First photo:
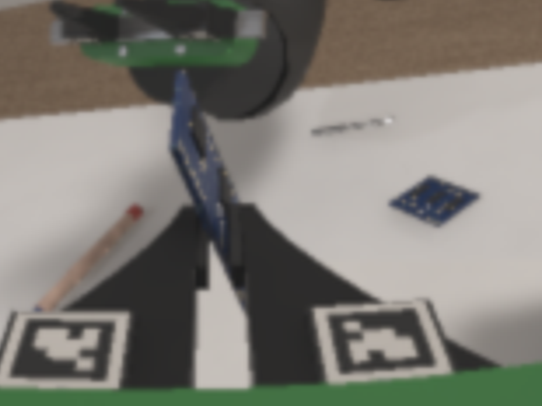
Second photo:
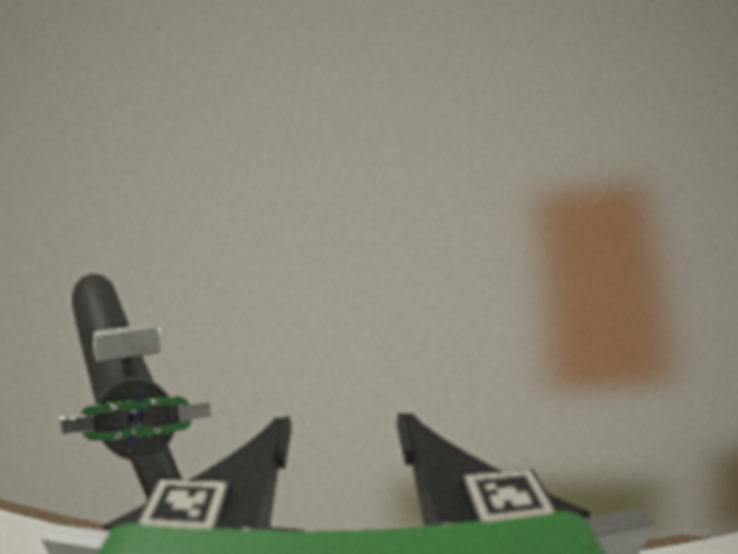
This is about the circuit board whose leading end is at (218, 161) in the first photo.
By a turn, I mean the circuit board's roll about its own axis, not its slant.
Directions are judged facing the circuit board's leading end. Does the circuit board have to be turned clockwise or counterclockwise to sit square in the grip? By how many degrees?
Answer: 19.5° counterclockwise
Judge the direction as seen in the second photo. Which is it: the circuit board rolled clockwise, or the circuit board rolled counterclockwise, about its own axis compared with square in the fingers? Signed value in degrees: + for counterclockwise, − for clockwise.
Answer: -19.5
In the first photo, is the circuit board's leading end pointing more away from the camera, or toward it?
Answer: Away
